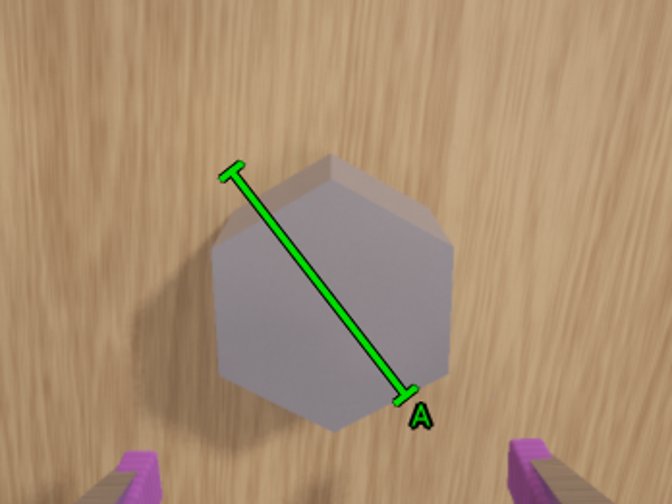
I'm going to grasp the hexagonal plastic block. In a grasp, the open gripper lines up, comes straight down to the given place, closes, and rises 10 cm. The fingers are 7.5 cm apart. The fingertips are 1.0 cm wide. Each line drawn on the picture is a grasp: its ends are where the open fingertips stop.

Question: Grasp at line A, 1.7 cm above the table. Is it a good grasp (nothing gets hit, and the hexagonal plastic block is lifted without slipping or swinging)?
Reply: Yes
